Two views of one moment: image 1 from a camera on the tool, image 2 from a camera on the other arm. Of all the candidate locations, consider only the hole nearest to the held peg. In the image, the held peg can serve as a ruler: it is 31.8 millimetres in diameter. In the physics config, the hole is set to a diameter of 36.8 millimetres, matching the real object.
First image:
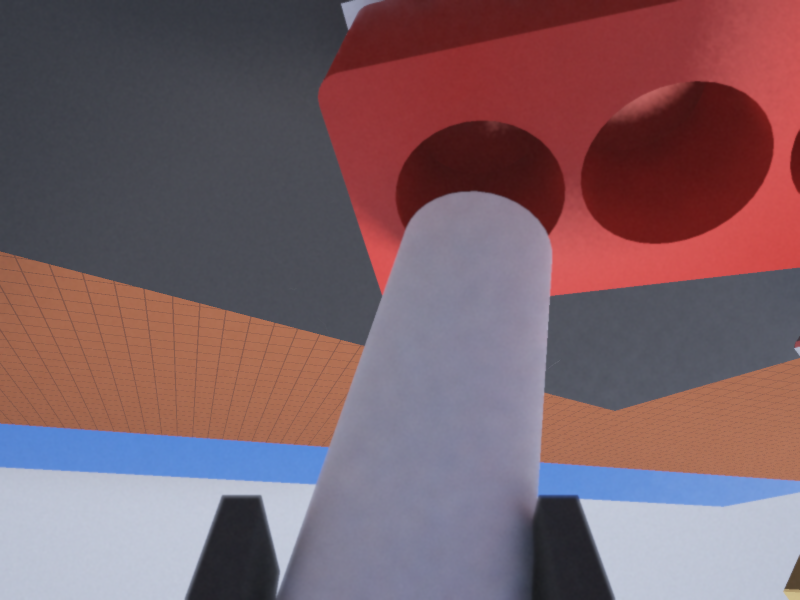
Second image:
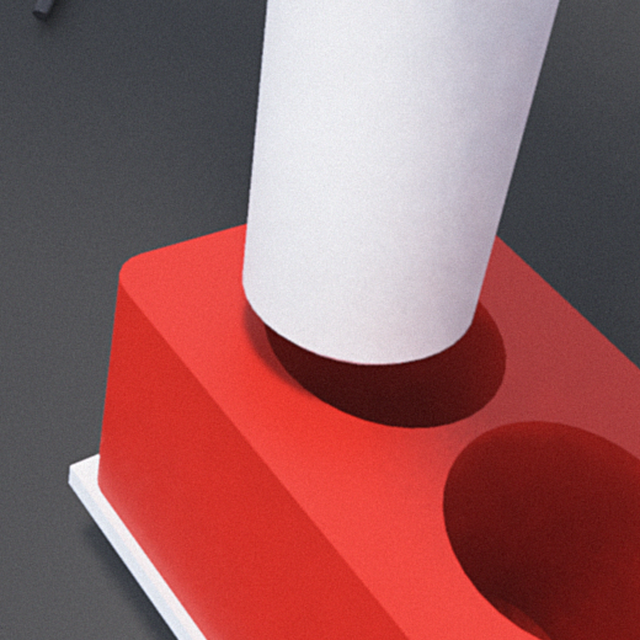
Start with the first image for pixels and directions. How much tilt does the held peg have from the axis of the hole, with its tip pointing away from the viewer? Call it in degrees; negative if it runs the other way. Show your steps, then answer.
If it were straight, the held peg would be seen about 36° from end-on
It's seen about 39° from end-on
Its back end leans 39 - 36 = 3° away from the viewer, so its tip points toward the viewer
So: -3

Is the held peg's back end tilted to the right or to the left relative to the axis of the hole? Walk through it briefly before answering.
Tip at x=476, y=249
50 mm back along its center line: x=437, y=444
If it were straight, that would be at x=476, y=440
The difference has a component of 39.8 px to the left
At about 6.43 px/mm, that's 39.8 / 6.43 = 6.2 mm
Its back end leans asin(6.2 / 50) = 7° that way, so its tip points to the right
So: Left

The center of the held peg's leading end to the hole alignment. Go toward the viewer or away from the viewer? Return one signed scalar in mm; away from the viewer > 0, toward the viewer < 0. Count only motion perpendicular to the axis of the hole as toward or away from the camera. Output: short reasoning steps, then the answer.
The first image: tip at x=476, y=249, hole at x=478, y=200
The second image: tip at x=359, y=297, hole at x=388, y=331
Let g be the gap along the axis, d the offset away from the first image's camera, and s the offset to the right in the first image
s ≈ -0.4 mm
In the first image it looks 10.5 mm out along the axis: 0.52 g + 0.85 d = 10.5
In the second image it looks 3.0 mm out along the axis: 0.74 g - 0.47 d - 0.48 s = 3.0
Solving: g = 8.4 mm, d = 7.2 mm
So: -7.2

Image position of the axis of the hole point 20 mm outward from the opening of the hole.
x=479, y=254

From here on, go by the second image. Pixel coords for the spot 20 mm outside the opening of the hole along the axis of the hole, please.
x=426, y=228

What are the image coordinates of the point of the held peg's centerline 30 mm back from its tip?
x=394, y=101

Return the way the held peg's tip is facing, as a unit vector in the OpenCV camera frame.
[-0.20, 0.76, 0.62]

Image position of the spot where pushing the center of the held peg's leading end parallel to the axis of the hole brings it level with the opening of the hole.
x=345, y=339

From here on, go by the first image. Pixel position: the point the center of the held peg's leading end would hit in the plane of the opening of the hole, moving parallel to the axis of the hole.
x=476, y=227
